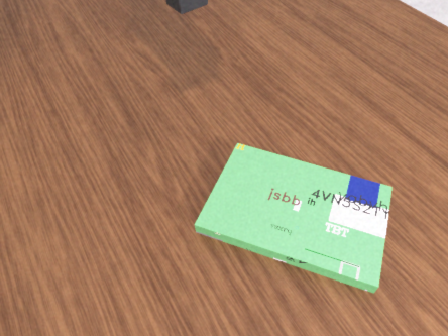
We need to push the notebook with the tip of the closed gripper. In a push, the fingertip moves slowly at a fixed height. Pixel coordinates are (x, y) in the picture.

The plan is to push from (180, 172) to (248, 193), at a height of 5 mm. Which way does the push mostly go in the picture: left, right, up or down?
right

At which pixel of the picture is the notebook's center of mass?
(297, 208)

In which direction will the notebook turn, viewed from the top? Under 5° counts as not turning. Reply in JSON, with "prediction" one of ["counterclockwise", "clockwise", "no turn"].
{"prediction": "no turn"}
